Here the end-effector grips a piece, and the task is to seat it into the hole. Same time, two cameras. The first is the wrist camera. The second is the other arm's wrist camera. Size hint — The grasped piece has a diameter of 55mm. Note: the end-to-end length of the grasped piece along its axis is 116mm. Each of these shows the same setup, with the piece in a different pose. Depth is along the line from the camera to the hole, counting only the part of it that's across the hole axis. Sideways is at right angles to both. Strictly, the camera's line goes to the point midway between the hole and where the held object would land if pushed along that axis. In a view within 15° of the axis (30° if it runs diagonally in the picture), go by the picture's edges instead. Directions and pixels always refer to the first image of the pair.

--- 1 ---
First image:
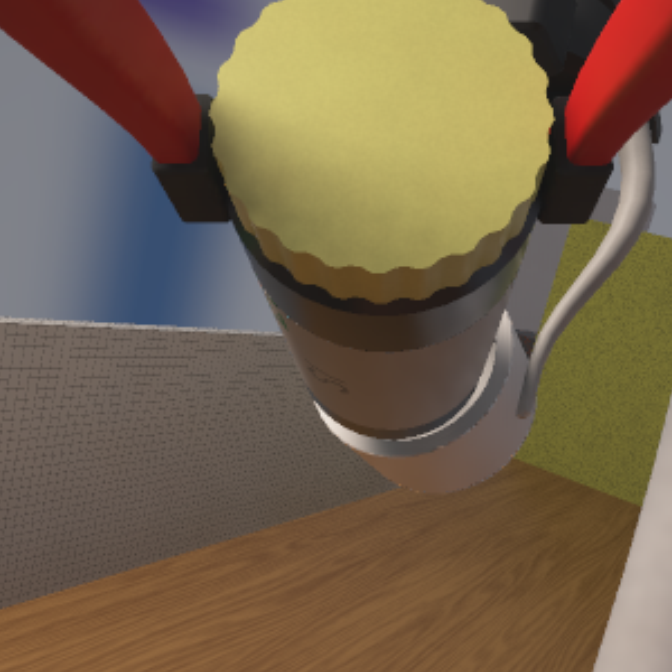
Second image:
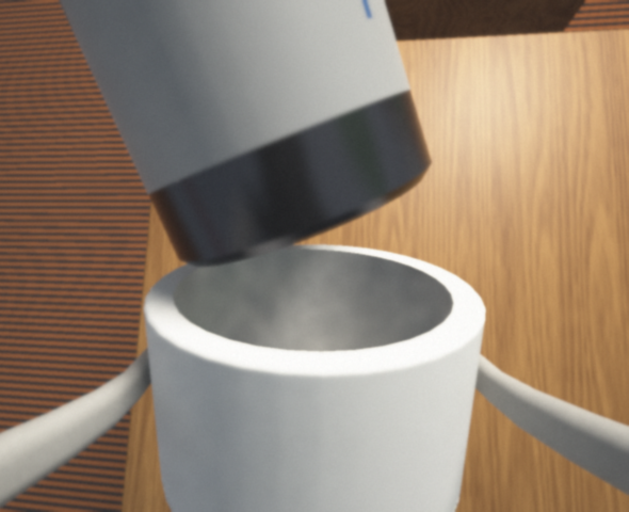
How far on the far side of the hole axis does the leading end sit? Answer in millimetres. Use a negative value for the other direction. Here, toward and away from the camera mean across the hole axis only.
-4.2
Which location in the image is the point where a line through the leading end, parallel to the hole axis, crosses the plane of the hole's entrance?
(407,370)
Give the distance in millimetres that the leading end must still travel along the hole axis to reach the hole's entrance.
14.2 mm

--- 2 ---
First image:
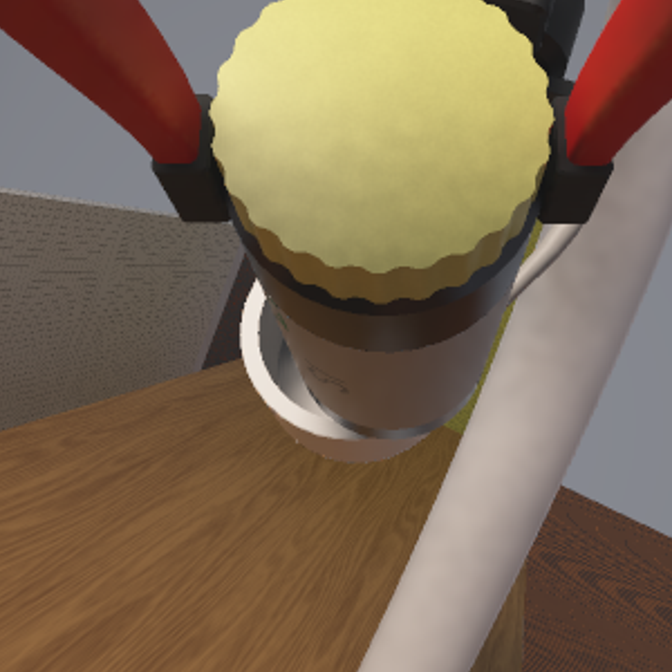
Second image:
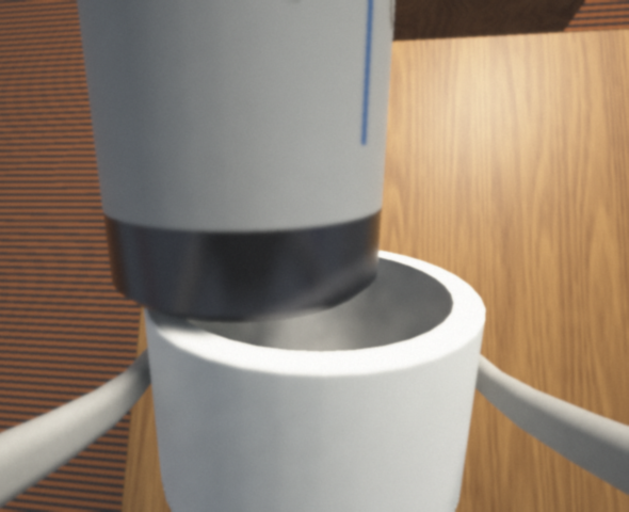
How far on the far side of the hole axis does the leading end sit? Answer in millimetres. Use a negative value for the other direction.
-8.5
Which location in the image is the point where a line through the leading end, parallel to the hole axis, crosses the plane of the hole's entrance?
(392,352)
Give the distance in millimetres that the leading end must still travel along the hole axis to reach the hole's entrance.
1.9 mm

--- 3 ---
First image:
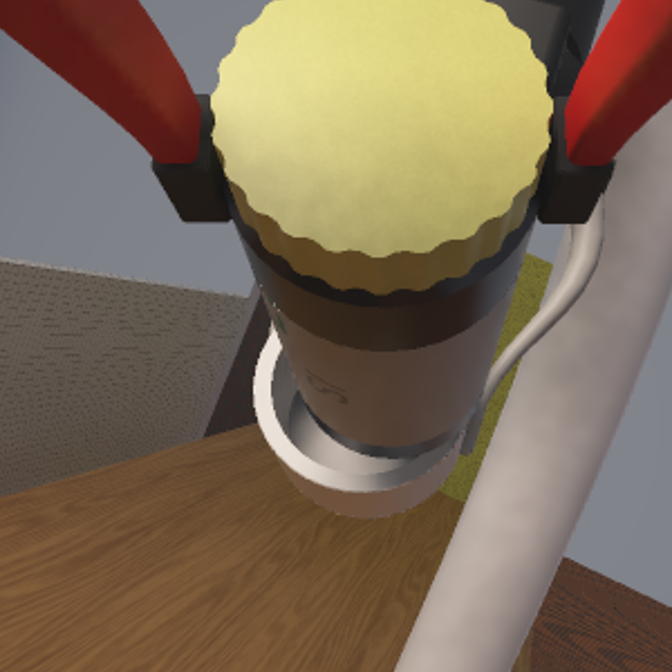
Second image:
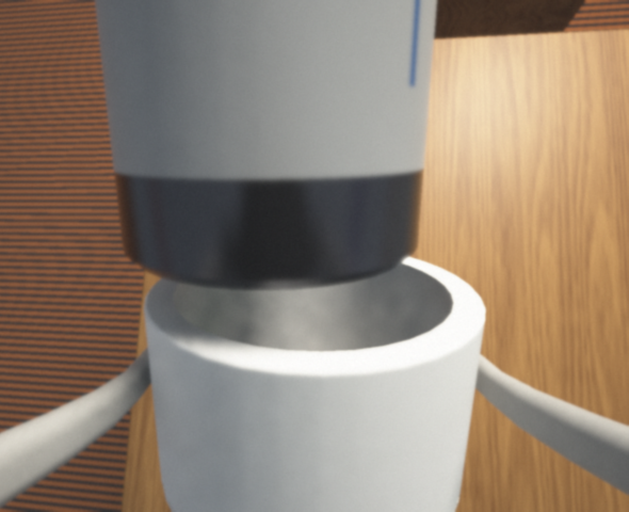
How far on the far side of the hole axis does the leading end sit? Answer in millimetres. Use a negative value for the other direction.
0.2
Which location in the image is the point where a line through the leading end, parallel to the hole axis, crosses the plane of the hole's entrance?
(392,381)
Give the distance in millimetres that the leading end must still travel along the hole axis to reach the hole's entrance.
9.5 mm
